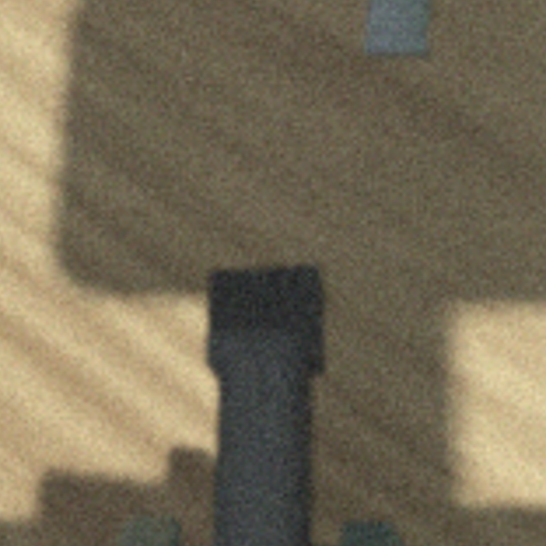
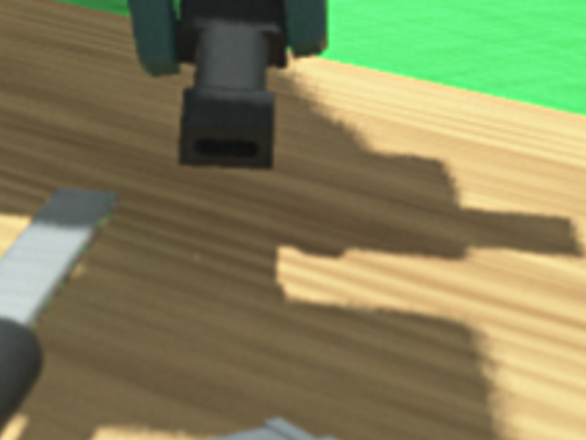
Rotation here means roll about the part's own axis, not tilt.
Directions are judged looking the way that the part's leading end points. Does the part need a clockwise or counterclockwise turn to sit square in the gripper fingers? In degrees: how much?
clockwise, 11°
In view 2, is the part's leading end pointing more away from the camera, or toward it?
toward
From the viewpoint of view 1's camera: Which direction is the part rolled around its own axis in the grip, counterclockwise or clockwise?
counterclockwise
